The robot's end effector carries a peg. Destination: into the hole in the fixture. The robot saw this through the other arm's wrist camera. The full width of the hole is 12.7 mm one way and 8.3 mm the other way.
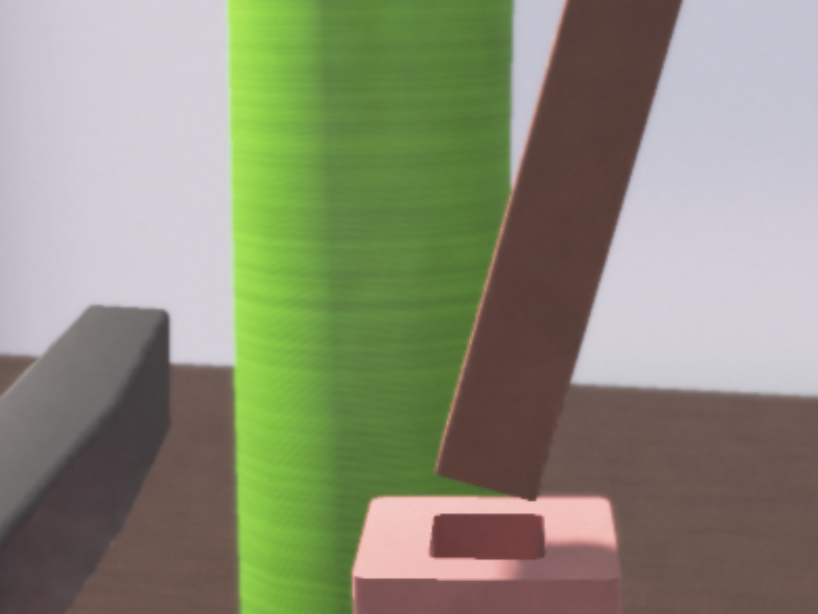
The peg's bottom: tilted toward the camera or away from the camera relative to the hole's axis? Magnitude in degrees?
away, 3°

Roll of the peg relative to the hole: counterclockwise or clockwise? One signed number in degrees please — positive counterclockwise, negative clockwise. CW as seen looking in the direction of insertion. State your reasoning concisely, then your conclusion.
Across its bottom, its midline runs from [439, 451] to [538, 479]
Matched to the hole, that would run from [439, 452] to [538, 478]
So it's rolled about 2° clockwise
Final answer: -2

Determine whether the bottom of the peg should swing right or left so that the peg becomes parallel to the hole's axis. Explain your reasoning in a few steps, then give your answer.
Bottom at [488, 465]
30 mm back along its center line: [606, 53]
If it were straight, that would be at [487, 37]
The difference has a component of 118.5 px right
At about 14.8 px/mm, that's 118.5 / 14.8 = 8.0 mm
Its back end leans asin(8.0 / 30) = 15° that way, so its bottom points left
Final answer: right

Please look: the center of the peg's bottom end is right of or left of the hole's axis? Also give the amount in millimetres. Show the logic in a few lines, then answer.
Bottom at [488, 465], hole at [488, 535]
Gap along the axis ≈ 6.0 mm
Pushed straight in, it lands at [489, 546]
Its miss has a component of 0.9 px right
Scale that way ≈ 13.86 px/mm
Offset = 0.9 / 13.86 = 0.1 mm
Final answer: right, 0.1 mm

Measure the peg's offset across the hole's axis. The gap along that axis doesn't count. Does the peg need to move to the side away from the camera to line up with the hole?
Yes

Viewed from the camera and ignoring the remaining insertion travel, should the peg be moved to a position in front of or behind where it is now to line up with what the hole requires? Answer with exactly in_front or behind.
behind

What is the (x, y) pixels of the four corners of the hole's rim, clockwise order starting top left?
[434, 513], [544, 513], [546, 559], [427, 558]

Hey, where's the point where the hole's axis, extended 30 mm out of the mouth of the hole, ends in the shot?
[486, 122]

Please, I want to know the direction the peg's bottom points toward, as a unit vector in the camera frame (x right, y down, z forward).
[-0.25, 0.93, 0.27]

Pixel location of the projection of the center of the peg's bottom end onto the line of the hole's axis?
[487, 455]
